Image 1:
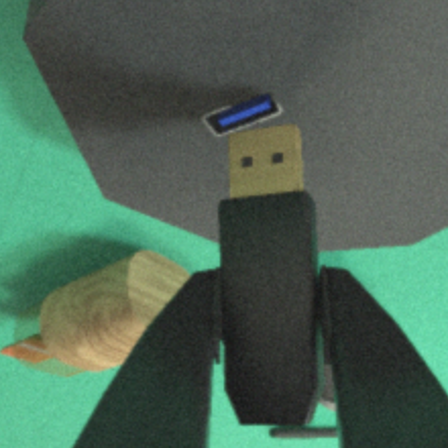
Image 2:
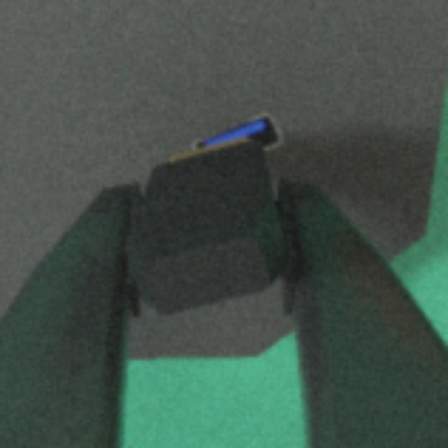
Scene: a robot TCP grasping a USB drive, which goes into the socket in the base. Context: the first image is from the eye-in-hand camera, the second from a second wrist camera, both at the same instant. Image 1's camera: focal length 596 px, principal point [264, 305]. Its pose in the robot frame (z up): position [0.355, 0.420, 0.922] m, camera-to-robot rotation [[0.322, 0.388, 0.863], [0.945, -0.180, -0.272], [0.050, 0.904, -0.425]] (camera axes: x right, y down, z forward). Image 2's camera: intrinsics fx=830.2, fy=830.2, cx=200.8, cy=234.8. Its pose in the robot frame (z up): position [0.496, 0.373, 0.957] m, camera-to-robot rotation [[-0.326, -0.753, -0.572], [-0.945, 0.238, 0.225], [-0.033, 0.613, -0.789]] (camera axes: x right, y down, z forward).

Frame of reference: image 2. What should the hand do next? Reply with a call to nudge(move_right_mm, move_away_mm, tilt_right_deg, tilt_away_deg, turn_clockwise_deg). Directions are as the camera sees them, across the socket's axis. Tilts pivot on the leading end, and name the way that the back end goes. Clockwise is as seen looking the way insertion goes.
nudge(3.7, -0.3, 0, 20, -9)

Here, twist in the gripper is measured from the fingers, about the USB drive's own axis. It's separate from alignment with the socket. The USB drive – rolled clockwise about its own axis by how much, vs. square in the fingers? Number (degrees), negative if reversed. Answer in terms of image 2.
-14.6
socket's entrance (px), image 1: [242, 114]
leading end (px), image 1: [264, 132]
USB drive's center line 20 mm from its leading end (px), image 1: [268, 246]
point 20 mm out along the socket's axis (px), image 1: [246, 209]
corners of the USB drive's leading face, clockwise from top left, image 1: [227, 132], [295, 122], [300, 132], [235, 141]
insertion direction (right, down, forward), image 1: [-0.05, -0.90, 0.42]
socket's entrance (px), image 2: [237, 142]
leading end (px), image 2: [212, 159]
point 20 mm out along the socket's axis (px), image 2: [237, 219]
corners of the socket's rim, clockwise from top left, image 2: [193, 144], [268, 114], [281, 141], [207, 169]
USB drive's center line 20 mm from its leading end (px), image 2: [210, 194]
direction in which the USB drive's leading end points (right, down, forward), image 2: [0.03, -0.31, 0.95]
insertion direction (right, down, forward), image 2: [0.03, -0.61, 0.79]
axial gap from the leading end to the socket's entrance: 4.4 mm
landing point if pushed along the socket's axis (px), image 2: [213, 143]
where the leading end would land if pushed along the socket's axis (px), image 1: [263, 112]

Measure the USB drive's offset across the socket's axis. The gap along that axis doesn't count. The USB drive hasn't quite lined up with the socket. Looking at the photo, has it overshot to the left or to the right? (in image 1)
It has overshot to the right.

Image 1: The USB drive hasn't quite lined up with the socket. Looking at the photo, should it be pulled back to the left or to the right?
It should be pulled back to the left.
